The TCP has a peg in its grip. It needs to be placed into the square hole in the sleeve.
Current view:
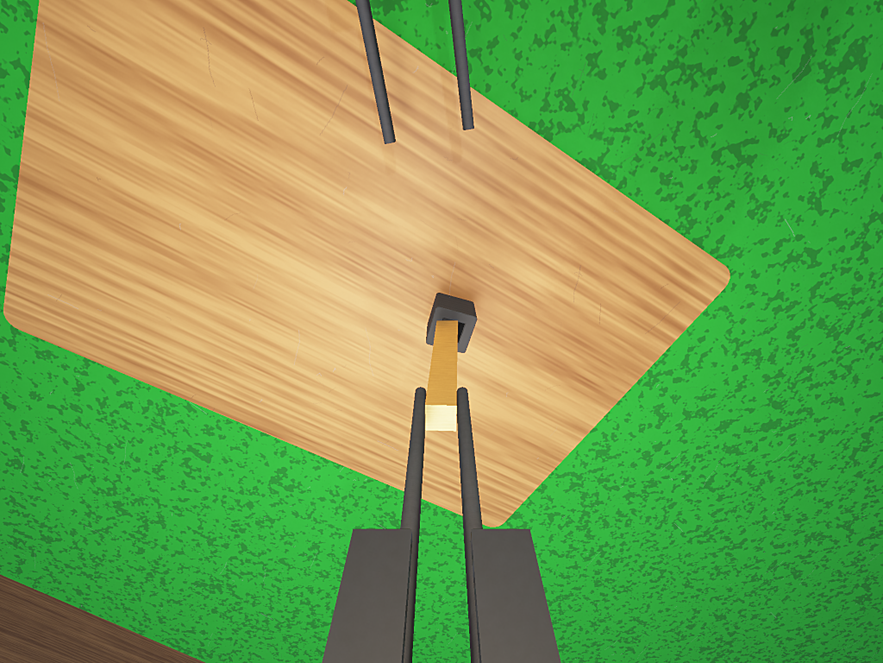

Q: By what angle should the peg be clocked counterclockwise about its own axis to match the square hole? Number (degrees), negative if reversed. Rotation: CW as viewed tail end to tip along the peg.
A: -16
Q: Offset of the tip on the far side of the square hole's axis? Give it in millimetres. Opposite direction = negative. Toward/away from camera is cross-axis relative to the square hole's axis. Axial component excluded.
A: -3.7
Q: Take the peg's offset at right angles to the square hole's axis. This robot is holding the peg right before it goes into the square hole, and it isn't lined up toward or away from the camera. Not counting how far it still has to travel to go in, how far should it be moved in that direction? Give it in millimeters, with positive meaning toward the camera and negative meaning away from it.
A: -3.7 mm
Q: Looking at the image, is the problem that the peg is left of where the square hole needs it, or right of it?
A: It's left of it.
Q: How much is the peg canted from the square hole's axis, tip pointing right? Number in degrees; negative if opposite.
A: 3
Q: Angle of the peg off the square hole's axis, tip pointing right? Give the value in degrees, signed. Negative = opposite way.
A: 3
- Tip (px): (447,330)
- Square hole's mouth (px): (451,331)
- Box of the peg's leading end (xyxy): [436, 320, 457, 339]
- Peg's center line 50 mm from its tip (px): (443,374)
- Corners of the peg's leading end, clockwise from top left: (436,320), (457,320), (457,339), (436,339)
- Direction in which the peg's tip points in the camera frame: [0.04, -0.42, 0.91]
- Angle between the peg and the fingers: 3°
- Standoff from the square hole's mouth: 6.7 mm
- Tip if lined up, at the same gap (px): (451,335)
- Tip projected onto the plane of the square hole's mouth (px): (447,325)
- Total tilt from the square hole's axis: 3°
